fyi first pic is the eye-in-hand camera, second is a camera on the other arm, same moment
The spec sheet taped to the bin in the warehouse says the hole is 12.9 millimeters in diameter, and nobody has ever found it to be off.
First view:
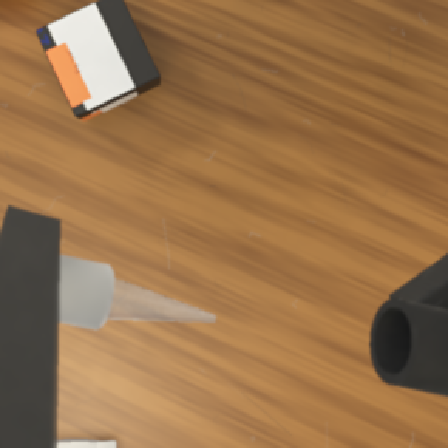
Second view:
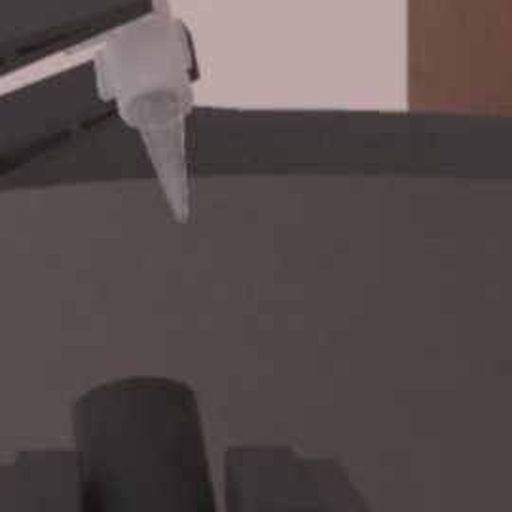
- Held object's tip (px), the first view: [214, 318]
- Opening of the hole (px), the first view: [392, 340]
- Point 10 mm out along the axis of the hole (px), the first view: [346, 330]
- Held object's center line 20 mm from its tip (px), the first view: [122, 300]
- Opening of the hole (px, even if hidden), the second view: [134, 408]
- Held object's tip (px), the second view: [182, 219]
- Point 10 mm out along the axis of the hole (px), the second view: [125, 339]
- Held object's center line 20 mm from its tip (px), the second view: [160, 122]
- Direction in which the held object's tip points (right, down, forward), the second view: [0.12, 0.70, -0.70]
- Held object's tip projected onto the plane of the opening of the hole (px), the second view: [220, 419]
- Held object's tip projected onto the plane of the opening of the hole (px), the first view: [357, 349]

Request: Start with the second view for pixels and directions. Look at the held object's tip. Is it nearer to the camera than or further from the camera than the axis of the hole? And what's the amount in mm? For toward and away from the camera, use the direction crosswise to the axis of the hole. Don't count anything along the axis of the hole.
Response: 6.9 mm further

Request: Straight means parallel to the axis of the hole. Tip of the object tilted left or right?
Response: Right

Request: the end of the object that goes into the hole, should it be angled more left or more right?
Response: left

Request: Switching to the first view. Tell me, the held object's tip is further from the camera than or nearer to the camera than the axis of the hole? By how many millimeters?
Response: 12.5 mm further

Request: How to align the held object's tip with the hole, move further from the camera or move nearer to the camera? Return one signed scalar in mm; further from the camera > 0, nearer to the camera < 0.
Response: -12.5

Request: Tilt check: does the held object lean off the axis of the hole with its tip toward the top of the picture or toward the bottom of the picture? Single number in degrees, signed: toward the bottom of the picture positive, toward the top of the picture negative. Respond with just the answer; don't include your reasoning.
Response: -1
